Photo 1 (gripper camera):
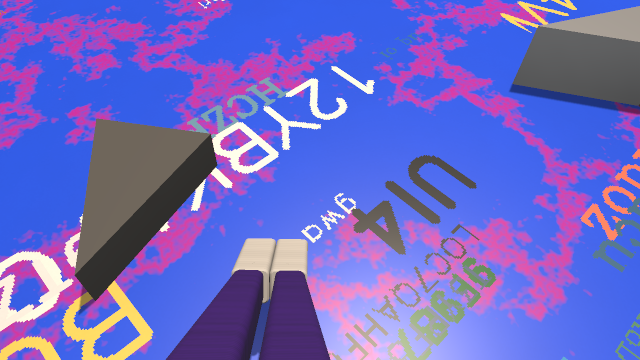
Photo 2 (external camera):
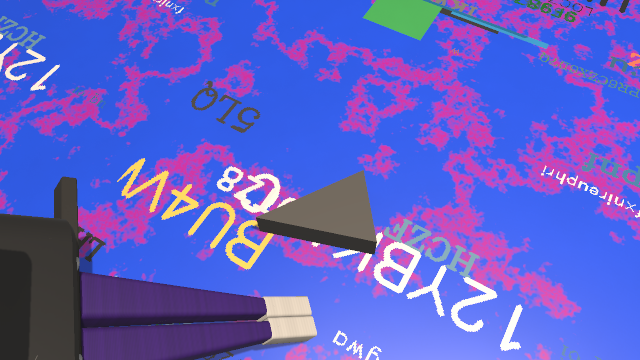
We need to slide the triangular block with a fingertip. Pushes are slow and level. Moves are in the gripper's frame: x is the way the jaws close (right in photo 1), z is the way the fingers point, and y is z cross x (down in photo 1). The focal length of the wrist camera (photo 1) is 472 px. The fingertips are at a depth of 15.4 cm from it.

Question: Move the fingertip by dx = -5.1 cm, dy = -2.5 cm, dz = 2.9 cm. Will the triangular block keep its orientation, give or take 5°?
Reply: No

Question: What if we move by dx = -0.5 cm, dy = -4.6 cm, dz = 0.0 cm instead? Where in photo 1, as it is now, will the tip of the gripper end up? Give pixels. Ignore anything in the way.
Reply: (262, 109)

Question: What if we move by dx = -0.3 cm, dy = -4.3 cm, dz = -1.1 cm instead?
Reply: (264, 122)

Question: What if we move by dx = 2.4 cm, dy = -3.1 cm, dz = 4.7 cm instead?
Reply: (342, 143)

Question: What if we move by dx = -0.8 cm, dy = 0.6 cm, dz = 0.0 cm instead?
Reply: (252, 270)

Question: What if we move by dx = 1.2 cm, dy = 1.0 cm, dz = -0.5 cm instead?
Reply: (313, 287)
